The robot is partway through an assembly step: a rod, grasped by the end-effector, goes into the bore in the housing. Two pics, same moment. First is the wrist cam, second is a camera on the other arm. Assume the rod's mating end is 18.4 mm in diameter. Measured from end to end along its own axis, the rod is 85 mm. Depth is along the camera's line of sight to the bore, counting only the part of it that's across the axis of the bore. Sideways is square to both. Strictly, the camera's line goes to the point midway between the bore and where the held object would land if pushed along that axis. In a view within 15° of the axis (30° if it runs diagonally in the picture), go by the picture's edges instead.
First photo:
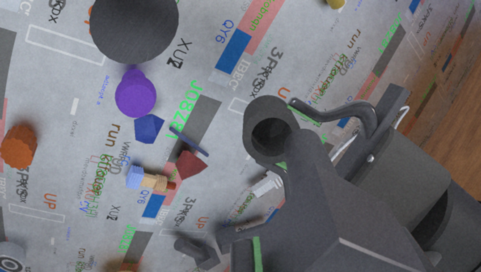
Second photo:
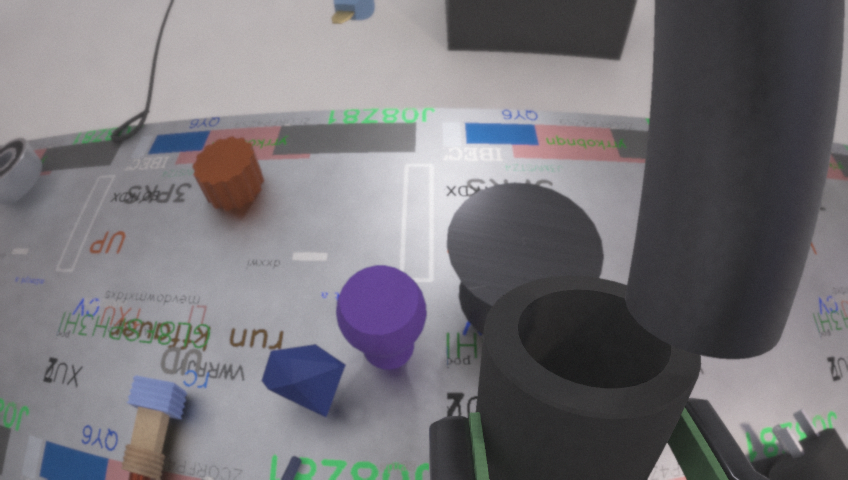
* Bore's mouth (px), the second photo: (596, 332)

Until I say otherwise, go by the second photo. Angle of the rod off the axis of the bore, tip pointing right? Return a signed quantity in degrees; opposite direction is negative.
3
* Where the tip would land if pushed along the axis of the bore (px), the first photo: (298, 137)

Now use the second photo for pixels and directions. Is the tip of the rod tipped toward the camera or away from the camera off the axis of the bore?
Toward

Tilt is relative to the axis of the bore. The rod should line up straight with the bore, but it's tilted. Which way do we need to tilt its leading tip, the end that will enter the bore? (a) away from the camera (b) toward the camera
a
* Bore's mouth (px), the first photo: (272, 137)
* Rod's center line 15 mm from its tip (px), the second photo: (734, 172)
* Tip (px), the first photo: (302, 146)
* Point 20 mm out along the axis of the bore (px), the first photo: (275, 154)
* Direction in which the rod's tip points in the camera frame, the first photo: [0.09, -0.35, 0.93]
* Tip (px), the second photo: (705, 308)
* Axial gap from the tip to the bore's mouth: 12.0 mm

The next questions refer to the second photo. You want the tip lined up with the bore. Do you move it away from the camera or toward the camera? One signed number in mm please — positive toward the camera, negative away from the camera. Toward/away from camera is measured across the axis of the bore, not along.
-6.5

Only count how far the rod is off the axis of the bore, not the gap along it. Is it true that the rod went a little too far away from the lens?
No
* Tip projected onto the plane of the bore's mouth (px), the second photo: (673, 389)
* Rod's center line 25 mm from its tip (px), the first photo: (310, 171)

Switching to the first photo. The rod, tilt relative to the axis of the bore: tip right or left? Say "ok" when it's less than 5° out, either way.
ok
